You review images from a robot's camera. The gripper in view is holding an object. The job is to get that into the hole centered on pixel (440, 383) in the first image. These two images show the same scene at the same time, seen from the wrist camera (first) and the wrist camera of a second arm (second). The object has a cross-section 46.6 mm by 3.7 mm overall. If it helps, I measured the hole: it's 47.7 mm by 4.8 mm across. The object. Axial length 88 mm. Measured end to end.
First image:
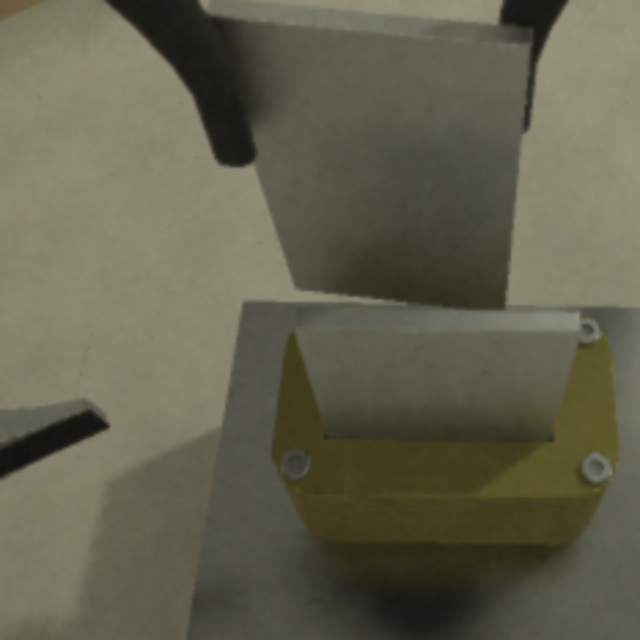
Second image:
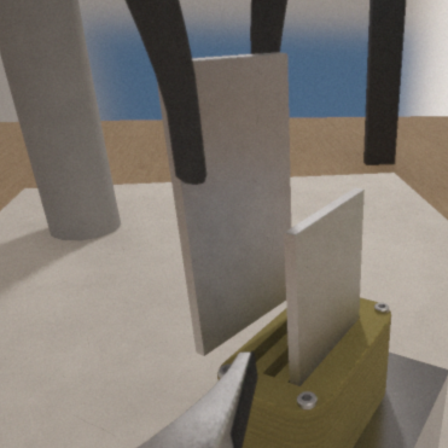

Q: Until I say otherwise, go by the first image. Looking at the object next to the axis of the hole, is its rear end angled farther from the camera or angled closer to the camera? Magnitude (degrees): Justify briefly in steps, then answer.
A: If it were straight, the object would be seen about 27° from end-on
It's seen about 26° from end-on
Its rear end leans 27 - 26 = 1° closer to the camera, so its tip points farther from the camera
Answer: closer, 1 deg
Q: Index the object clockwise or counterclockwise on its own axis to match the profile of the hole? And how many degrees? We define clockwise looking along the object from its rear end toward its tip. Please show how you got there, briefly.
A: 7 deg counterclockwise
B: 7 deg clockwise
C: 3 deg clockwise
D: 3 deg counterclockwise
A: Across its tip, its midline runs from [297, 282] to [505, 306]
Matched to the hole, that would run from [295, 293] to [506, 295]
So it's rolled about 7° clockwise
Answer: A
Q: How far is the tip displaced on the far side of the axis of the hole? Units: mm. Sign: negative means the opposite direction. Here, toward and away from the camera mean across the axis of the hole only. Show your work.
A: The first image: tip at [400, 294], hole at [440, 383]
The second image: tip at [249, 321], hole at [304, 338]
Let g be the gap along the axis, d the offset away from the first image's camera, and s the offset to the right in the first image
s ≈ -7.6 mm
In the first image it looks 19.2 mm out along the axis: 0.37 g + 0.93 d + 0.05 s = 19.2
In the second image it looks 6.7 mm out along the axis: 0.82 g + 0.25 d + 0.52 s = 6.7
Solving: g = 7.5 mm, d = 18.1 mm
Answer: 18.1
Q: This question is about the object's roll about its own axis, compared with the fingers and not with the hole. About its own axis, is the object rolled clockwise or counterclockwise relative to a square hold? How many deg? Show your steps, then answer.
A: Across its tip, its midline runs from [297, 282] to [505, 306]
Square in the fingers, that would run from [294, 308] to [505, 281]
So it's rolled about 15° clockwise
Answer: clockwise, 15 deg
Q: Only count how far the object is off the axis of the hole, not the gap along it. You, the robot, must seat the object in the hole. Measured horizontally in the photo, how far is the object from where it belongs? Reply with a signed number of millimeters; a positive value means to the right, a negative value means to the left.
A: -7.6 mm
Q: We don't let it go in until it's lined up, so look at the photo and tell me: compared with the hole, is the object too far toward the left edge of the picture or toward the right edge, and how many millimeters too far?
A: Toward the left edge, 7.6 mm
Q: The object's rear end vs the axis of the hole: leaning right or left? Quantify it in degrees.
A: left, 1 deg
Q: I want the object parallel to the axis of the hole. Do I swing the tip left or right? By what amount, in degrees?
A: left, 1 deg
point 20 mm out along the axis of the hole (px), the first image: [440, 345]
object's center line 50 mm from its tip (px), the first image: [385, 169]
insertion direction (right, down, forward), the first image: [-0.02, 0.58, 0.81]
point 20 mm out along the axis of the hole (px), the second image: [303, 291]
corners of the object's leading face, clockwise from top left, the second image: [196, 352], [285, 293], [293, 296], [204, 357]
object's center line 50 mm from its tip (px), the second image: [239, 189]
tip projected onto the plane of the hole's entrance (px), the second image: [250, 338]
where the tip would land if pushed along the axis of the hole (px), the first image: [402, 309]
